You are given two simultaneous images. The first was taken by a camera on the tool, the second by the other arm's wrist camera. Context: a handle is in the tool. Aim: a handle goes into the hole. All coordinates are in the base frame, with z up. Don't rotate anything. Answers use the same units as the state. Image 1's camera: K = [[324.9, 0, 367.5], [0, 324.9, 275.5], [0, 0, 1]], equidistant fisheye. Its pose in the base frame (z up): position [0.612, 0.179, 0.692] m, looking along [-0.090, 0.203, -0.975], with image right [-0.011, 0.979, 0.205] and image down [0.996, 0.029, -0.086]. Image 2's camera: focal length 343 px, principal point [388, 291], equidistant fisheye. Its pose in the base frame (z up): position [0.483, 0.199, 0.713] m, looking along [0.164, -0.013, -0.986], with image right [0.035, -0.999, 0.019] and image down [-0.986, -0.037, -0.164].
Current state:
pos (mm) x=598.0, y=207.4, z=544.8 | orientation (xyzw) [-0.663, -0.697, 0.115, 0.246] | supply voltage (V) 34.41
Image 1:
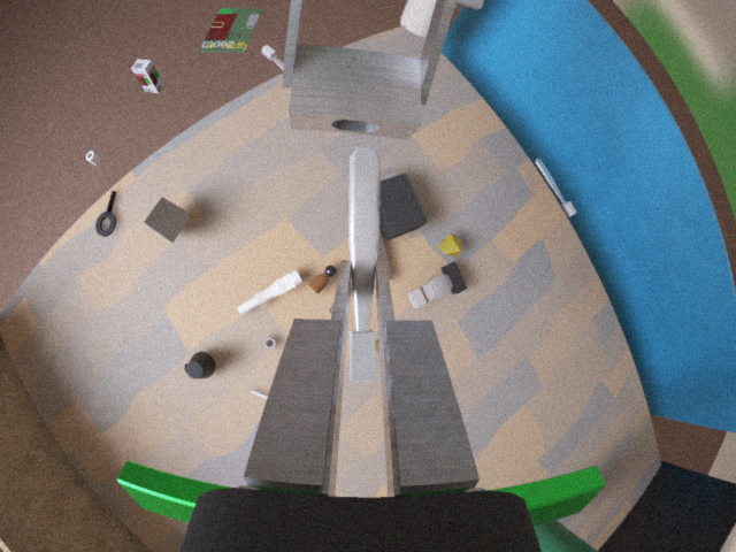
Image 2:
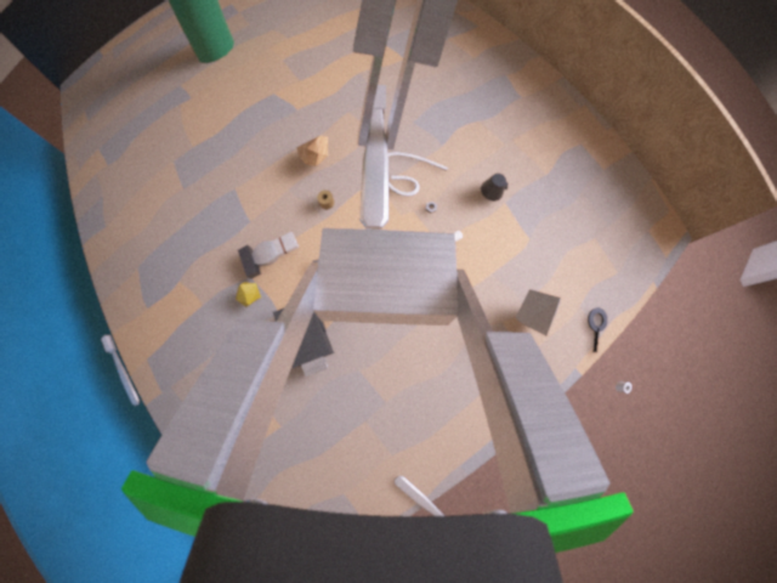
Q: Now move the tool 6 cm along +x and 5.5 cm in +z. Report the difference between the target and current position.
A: x=60.0, y=0.0, z=55.0
